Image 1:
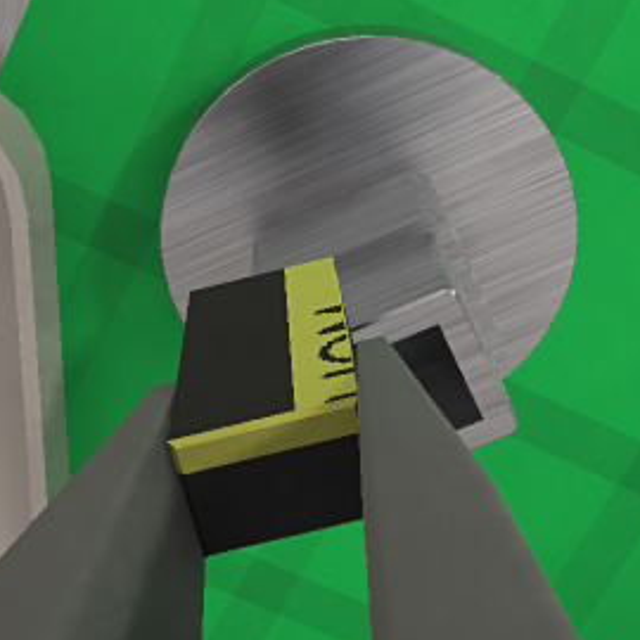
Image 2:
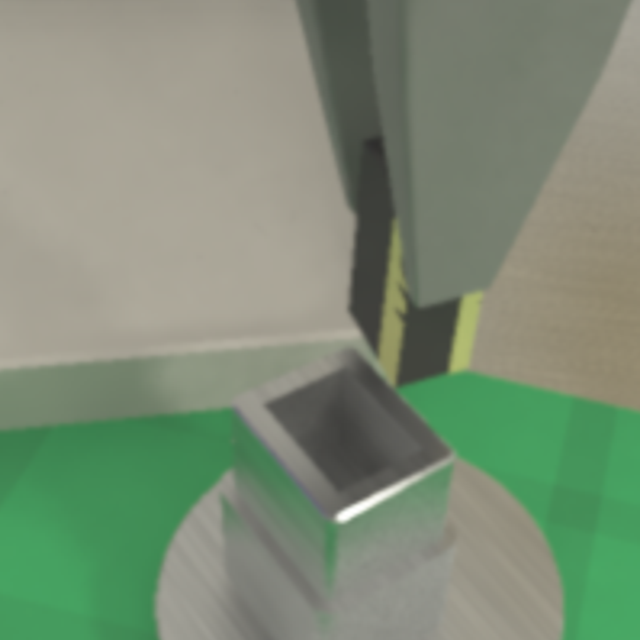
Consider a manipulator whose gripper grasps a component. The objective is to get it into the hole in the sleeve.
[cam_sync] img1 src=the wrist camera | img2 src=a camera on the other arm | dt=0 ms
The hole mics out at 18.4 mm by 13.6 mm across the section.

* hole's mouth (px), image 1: x=389, y=402
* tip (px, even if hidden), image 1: x=273, y=317
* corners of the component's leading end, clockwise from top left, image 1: x=196, y=292, x=327, y=260, x=348, y=343, x=219, y=374
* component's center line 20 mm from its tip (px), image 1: x=277, y=410
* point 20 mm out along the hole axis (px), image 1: x=407, y=509
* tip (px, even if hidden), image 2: x=406, y=341
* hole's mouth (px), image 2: x=342, y=426
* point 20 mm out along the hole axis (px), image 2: x=347, y=316
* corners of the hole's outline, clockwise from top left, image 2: x=262, y=404, x=345, y=366, x=423, y=448, x=338, y=492
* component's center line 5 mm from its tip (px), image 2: x=410, y=316
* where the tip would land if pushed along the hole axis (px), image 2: x=405, y=349
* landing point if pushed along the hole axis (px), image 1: x=273, y=311
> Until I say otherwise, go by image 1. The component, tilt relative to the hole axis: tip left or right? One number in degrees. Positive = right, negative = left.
-2
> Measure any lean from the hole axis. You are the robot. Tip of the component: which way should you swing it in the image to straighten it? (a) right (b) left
a
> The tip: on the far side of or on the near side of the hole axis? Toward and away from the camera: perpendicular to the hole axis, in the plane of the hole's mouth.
near side
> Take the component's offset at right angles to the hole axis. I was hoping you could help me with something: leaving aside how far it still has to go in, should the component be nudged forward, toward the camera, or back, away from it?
back
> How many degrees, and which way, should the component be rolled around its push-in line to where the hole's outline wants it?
11° counterclockwise.
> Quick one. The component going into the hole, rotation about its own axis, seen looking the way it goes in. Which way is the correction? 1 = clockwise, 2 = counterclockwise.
2
